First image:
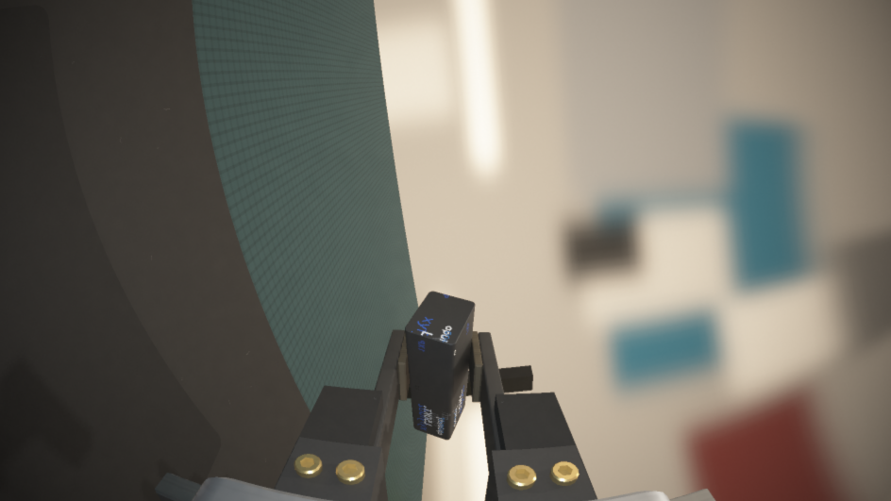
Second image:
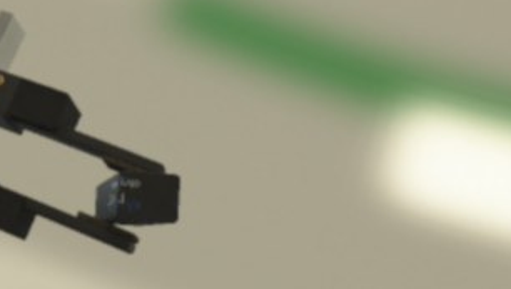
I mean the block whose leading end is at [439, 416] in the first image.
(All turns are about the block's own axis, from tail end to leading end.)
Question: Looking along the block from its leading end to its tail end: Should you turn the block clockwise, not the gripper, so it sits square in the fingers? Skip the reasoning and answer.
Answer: yes
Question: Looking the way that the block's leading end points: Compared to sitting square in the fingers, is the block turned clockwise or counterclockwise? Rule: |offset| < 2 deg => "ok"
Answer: clockwise
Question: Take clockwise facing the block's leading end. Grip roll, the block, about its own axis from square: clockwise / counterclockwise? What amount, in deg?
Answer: counterclockwise, 20.6 deg
